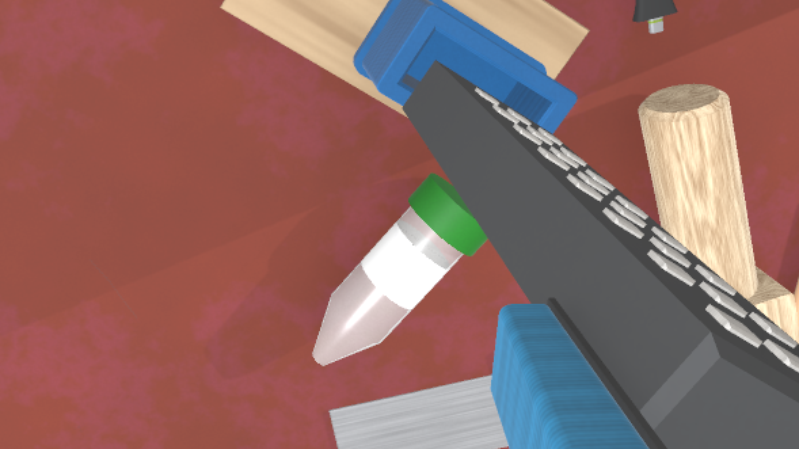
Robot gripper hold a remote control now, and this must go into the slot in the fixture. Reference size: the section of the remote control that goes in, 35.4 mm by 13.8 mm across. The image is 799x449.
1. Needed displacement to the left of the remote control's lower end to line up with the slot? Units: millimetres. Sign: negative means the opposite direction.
-3.3
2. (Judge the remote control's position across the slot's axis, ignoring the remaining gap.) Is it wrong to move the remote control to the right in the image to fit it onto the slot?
No
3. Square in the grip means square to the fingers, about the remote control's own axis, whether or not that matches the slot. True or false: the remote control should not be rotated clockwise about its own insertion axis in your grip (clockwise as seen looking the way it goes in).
True
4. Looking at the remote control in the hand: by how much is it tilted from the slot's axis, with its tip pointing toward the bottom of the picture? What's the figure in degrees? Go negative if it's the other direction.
-1
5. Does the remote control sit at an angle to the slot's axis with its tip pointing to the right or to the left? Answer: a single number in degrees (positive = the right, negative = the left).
0
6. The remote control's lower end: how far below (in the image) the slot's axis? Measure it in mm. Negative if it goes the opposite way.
3.8
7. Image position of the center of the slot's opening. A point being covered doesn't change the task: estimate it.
(478, 93)
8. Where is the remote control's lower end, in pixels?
(476, 119)
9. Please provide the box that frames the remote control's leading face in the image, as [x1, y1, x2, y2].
[408, 66, 542, 169]
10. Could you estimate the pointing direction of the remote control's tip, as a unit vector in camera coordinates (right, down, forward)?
[-0.06, -0.32, 0.95]
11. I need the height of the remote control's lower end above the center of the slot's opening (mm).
9.3
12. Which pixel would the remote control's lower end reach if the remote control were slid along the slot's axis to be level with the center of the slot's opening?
(465, 108)
